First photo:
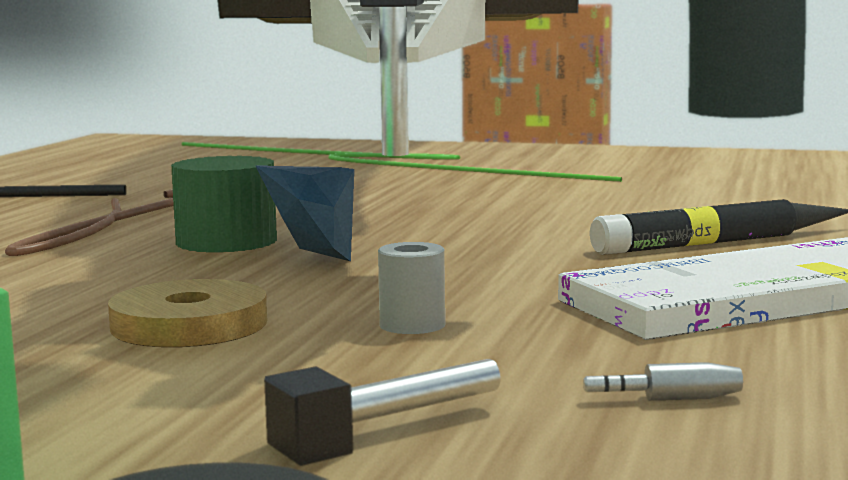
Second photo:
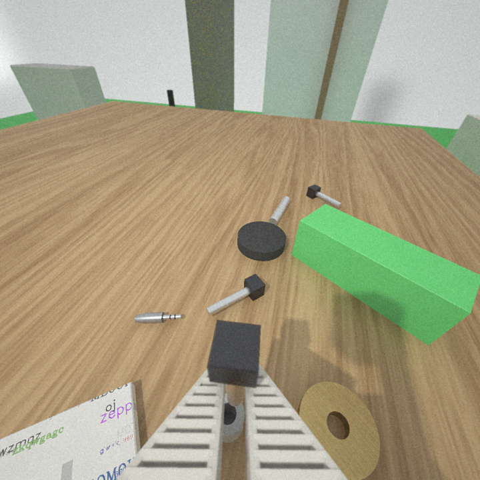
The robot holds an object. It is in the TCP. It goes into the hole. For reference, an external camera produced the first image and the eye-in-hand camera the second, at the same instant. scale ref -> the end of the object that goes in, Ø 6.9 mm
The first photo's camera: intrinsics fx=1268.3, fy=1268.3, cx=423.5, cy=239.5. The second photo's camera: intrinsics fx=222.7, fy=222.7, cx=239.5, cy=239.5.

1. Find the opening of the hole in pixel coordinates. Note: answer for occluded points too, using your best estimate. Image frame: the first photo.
(411, 248)
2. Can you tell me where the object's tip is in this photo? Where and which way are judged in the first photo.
(395, 153)
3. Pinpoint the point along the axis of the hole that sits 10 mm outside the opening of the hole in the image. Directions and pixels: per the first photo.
(410, 210)
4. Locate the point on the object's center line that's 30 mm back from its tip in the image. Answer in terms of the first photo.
(393, 35)
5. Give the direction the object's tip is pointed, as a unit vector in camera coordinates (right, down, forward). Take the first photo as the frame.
[0.01, 0.97, 0.23]
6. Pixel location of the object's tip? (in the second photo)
(235, 396)
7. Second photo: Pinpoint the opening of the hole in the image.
(227, 413)
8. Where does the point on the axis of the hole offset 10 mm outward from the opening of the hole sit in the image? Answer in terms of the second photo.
(227, 408)
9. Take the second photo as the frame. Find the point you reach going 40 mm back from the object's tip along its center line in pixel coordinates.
(235, 357)
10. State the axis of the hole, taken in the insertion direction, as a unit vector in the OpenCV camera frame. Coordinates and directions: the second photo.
[-0.02, 0.75, 0.66]
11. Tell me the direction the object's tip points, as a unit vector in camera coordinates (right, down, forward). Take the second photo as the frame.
[-0.02, 0.77, 0.64]
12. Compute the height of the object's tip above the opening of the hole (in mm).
25.1 mm
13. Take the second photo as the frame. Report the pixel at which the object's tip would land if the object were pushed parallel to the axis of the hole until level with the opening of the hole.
(234, 410)
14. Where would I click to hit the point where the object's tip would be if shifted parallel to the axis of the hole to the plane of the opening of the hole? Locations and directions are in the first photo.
(397, 249)
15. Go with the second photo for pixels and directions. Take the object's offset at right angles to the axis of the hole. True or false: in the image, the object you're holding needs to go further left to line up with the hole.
True
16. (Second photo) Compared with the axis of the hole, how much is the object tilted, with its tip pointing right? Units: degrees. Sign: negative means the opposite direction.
0
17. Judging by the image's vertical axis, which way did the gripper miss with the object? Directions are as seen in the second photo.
Up
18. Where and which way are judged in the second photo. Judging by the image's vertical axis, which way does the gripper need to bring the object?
Down
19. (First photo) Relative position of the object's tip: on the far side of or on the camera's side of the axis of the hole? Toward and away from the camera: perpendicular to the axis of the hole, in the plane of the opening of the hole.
Camera's side
